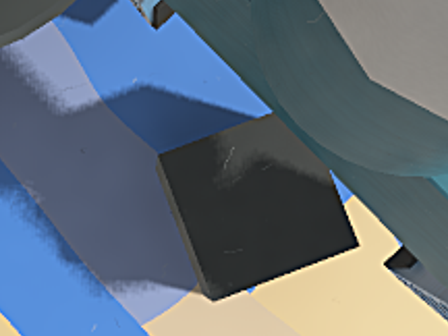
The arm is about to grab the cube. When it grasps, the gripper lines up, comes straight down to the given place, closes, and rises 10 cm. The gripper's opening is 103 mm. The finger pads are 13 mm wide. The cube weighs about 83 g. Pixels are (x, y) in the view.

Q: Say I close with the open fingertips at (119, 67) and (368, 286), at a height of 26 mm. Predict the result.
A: It's held firmly, and lifts cleanly.
